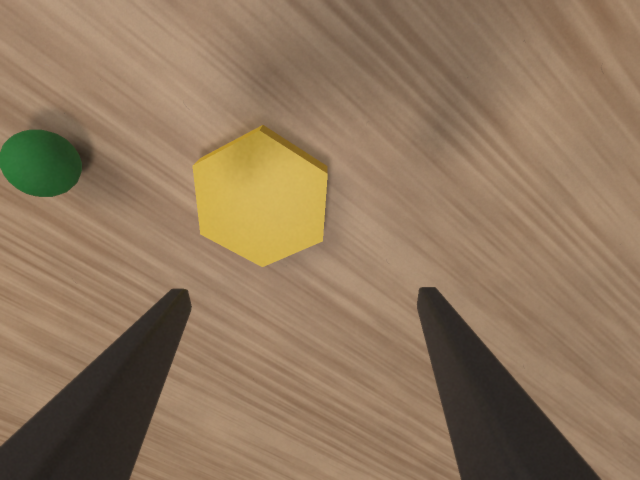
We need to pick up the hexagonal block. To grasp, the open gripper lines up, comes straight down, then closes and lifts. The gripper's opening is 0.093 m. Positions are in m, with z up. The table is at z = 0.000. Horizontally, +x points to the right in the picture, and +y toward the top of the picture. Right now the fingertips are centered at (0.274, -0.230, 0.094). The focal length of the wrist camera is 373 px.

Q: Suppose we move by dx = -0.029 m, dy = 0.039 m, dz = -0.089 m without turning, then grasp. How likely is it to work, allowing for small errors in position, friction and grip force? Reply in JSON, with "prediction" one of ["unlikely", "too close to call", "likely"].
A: {"prediction": "unlikely"}

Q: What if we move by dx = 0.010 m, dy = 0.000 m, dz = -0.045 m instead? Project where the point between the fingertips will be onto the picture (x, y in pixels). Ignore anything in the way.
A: (326, 242)

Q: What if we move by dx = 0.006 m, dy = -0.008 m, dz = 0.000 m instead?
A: (318, 313)

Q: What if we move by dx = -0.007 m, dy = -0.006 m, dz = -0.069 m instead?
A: (297, 230)

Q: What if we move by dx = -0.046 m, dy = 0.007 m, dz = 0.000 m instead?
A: (188, 283)
